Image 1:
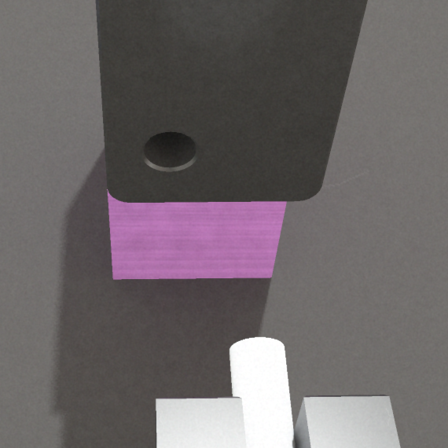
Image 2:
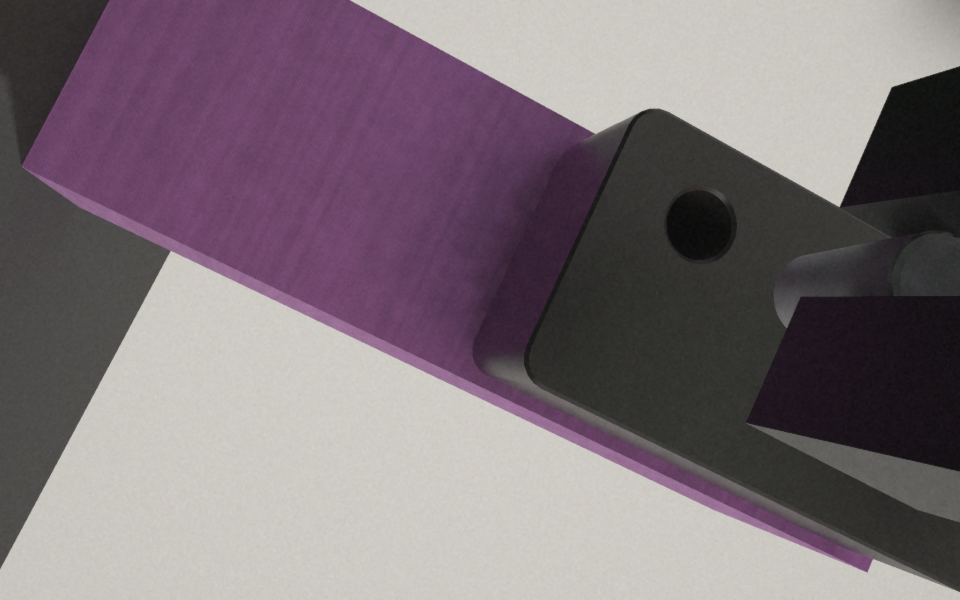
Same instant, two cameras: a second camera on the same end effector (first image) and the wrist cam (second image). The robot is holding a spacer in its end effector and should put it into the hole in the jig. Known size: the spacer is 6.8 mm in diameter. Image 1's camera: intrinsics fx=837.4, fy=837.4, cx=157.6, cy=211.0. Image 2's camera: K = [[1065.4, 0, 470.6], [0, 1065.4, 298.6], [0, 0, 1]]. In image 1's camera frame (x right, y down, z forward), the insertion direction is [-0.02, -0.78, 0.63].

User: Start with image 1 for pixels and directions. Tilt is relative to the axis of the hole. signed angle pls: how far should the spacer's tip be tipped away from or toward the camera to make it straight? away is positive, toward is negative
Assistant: +4.7°
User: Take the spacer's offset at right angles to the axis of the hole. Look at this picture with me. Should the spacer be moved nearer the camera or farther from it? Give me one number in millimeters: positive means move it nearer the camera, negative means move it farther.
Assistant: +2.1 mm
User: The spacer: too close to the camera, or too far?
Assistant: Too far
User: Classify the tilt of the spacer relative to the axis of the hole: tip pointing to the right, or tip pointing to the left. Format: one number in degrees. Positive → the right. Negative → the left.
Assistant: +0.4
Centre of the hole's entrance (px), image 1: (170, 152)
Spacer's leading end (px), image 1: (256, 349)
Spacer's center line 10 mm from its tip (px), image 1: (263, 428)
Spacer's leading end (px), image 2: (814, 297)
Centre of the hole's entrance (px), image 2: (700, 224)
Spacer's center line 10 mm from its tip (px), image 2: (881, 289)
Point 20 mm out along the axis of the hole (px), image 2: (795, 206)
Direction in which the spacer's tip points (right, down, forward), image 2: [-0.15, 0.05, 0.99]
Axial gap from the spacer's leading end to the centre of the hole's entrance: 32.2 mm
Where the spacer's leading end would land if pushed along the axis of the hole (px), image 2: (655, 301)
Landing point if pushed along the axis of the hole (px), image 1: (236, 156)
